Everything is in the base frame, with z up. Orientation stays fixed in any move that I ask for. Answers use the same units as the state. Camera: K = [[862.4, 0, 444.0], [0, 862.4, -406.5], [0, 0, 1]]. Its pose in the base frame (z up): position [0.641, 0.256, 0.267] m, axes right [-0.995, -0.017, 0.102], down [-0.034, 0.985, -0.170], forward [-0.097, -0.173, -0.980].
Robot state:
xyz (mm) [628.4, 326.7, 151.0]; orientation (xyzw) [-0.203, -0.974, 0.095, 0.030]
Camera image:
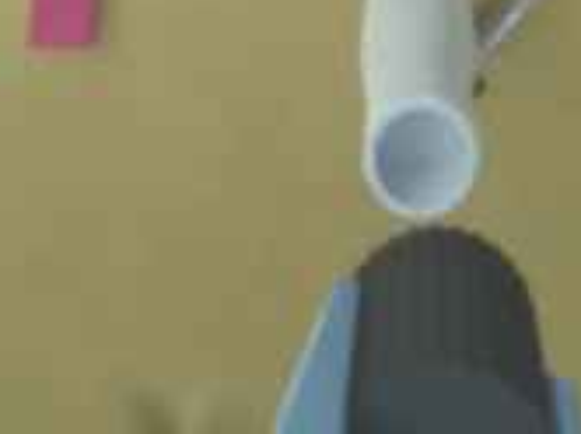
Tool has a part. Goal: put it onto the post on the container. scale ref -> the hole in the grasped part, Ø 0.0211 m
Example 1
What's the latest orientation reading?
[-0.203, -0.974, 0.095, 0.030]
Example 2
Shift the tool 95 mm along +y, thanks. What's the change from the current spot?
[0.0, 95.0, 0.0]
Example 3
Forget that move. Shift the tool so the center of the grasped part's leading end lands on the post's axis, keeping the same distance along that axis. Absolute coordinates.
[629.6, 330.4, 150.6]
